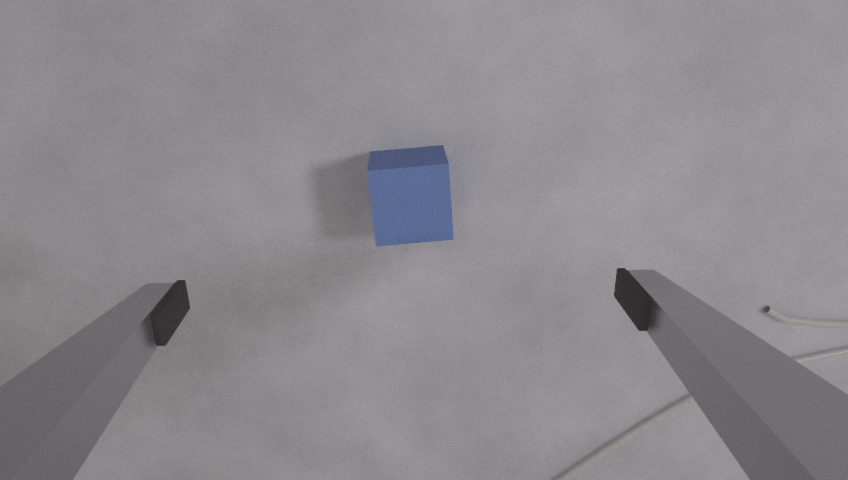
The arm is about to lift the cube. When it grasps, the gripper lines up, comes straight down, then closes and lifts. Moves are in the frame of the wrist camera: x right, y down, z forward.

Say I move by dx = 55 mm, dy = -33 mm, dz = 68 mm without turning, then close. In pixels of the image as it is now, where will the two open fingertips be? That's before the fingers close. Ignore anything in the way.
(413, 185) and (707, 179)

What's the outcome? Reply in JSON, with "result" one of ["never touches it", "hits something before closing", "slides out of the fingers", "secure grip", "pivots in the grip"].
{"result": "hits something before closing"}

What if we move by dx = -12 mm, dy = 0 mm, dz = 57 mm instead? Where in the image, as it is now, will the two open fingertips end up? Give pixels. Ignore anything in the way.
(218, 279) and (530, 270)

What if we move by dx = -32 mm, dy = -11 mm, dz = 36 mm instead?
(129, 247) and (477, 238)
